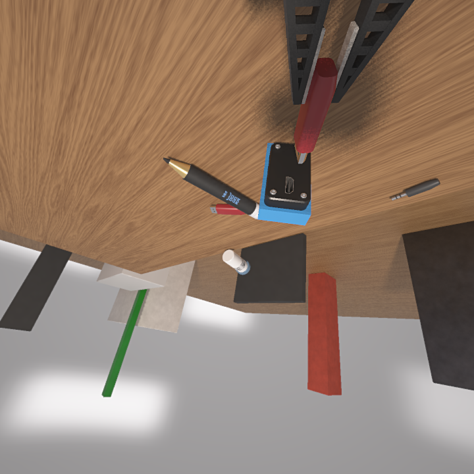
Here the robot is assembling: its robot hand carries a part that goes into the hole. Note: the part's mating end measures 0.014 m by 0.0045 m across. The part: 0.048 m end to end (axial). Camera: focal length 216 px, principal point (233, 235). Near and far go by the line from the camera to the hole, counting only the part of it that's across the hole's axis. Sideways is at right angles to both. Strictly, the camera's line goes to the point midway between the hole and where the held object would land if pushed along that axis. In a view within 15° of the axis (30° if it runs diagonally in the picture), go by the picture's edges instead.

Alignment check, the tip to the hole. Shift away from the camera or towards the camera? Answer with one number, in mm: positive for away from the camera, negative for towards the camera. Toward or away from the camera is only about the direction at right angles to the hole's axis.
1.6
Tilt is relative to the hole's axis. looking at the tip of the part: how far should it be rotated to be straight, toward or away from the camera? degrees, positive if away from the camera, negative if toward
-4°
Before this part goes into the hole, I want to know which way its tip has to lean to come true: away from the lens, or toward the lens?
Toward the lens
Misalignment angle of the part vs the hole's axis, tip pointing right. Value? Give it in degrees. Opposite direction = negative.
1
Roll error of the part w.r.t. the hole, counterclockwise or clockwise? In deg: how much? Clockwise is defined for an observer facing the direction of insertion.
counterclockwise, 11°
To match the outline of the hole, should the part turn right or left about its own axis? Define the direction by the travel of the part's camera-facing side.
left
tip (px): (300, 154)
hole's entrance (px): (289, 185)
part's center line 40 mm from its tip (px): (319, 87)
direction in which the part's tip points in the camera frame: [0.06, 0.39, 0.92]
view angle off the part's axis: 45°
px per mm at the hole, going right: 1.4
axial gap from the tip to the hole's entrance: 30.1 mm
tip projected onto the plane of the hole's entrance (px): (289, 186)
